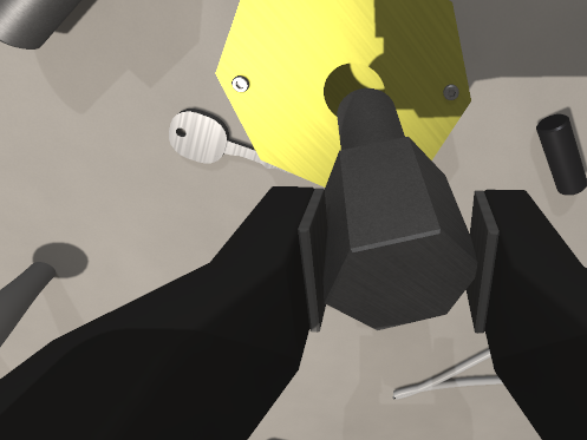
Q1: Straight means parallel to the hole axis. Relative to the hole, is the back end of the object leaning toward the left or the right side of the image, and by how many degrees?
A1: Toward the right side, 9 degrees

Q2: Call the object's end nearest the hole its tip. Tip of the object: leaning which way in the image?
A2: Left

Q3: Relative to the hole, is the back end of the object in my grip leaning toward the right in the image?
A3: Yes

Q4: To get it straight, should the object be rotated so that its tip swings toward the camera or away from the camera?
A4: Away from the camera

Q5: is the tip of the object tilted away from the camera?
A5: no

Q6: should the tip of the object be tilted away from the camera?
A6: yes

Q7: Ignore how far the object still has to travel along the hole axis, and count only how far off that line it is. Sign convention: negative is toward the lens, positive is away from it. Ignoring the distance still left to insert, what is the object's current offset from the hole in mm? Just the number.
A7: -2

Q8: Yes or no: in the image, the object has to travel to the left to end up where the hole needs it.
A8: Yes

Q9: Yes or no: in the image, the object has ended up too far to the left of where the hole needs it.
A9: No
